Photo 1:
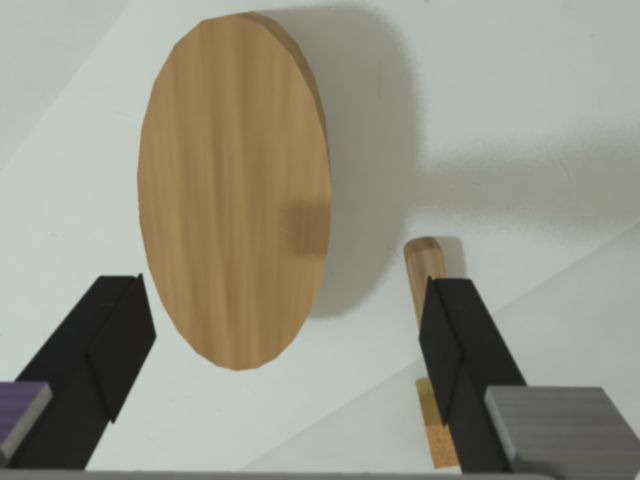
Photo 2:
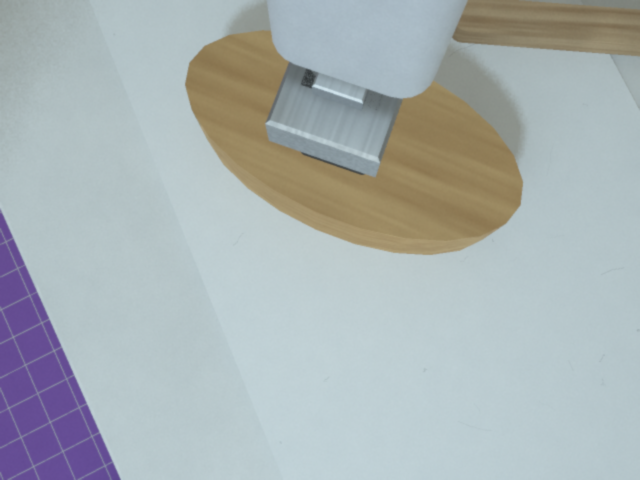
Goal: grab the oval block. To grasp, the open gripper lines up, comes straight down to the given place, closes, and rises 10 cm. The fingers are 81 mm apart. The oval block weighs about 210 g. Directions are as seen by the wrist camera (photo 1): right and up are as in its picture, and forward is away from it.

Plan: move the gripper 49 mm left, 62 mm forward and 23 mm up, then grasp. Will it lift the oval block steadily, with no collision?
No
